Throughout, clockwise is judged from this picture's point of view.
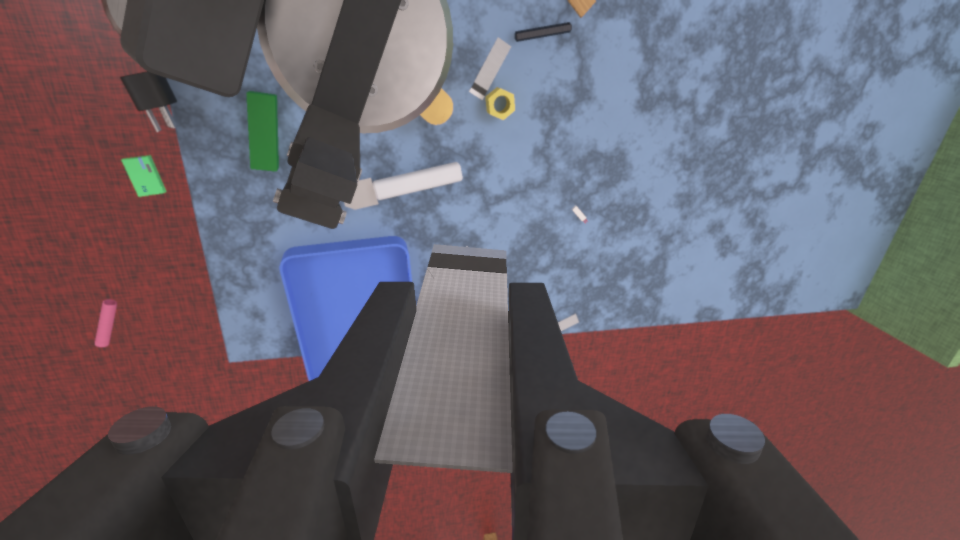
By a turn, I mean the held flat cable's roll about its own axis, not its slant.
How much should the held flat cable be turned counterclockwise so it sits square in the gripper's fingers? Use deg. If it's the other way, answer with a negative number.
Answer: 5

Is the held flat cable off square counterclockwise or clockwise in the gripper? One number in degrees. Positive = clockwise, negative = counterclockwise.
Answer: 5
